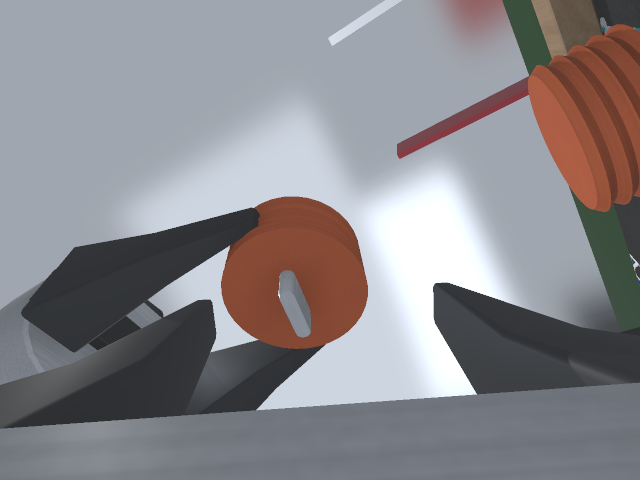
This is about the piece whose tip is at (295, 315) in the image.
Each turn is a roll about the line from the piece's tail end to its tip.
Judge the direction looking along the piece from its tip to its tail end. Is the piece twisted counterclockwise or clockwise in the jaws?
clockwise
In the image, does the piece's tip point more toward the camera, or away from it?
toward
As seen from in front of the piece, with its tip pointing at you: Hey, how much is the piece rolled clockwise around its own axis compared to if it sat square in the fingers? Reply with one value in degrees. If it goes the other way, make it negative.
+14
